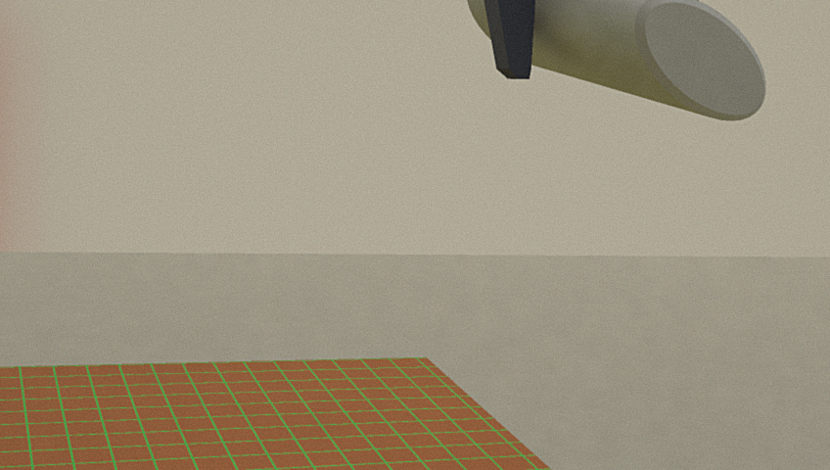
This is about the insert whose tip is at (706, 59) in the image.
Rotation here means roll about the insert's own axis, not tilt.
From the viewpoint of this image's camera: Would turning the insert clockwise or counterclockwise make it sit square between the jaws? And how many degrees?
30° counterclockwise

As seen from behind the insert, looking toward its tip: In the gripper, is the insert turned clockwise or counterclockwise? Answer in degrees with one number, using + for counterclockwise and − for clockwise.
30
